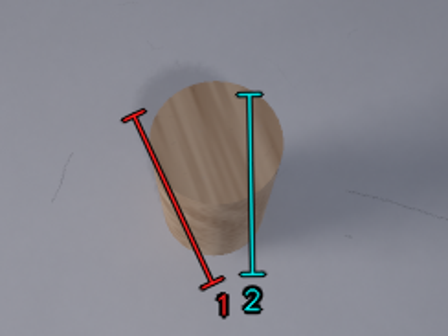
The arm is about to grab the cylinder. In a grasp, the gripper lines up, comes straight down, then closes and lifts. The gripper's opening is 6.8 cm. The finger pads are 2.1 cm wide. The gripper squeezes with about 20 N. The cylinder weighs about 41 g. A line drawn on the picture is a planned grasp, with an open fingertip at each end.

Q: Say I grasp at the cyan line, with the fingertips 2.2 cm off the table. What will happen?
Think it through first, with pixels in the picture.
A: Open fingertips: (252, 274) and (249, 94)
Way in: clear.
The fingers overlap it by 3.4 cm from their tips.
Width at the pads: 3.8 cm
Once gripped, the pads press on it about 5° from head-on.
Weight: about 41 g
Center of mass: (214, 179), 1.3 cm horizontally from the middle of where it's gripped
The pads can hold that.
Answer: It's held firmly, and lifts cleanly.
